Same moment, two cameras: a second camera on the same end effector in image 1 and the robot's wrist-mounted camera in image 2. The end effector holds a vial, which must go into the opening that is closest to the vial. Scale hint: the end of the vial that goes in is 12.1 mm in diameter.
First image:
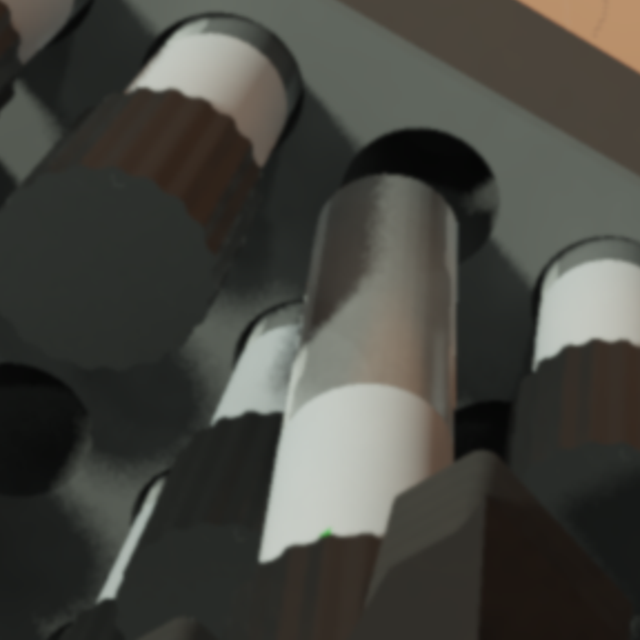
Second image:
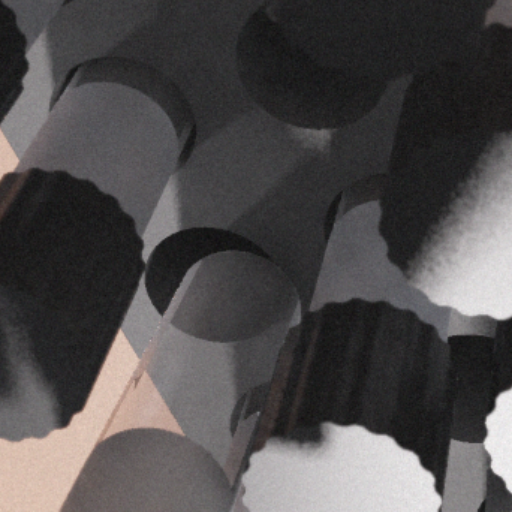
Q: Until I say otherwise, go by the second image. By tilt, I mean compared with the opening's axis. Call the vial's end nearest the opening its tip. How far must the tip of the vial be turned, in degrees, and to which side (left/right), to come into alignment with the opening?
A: 3 degrees, left
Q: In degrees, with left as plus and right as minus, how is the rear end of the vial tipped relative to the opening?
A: +3°
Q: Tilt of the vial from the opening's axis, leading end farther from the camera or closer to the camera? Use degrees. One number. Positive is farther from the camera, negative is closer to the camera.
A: 8
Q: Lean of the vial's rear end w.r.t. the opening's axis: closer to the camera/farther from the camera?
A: Closer
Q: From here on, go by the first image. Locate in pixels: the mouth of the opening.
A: (420, 200)
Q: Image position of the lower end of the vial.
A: (387, 229)
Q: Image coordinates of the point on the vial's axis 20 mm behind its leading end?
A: (375, 366)
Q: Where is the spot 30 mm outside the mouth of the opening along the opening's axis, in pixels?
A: (370, 373)
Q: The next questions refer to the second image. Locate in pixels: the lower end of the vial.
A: (241, 301)
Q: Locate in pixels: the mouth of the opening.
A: (214, 286)
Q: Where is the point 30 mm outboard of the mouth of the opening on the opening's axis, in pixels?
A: (130, 509)
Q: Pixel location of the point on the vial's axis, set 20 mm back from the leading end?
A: (189, 418)
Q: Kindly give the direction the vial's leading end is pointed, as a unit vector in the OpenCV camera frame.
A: [0.12, -0.35, 0.93]
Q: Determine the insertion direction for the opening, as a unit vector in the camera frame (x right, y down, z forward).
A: [0.12, -0.48, 0.87]
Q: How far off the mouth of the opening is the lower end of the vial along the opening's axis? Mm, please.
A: 2.1 mm
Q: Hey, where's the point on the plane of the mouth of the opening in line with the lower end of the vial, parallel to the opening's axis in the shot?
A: (246, 288)
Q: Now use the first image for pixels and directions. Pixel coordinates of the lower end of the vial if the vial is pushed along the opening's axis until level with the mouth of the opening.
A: (391, 219)
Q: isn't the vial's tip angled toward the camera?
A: yes
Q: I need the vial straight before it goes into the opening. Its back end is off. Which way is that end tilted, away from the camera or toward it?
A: Away from the camera.
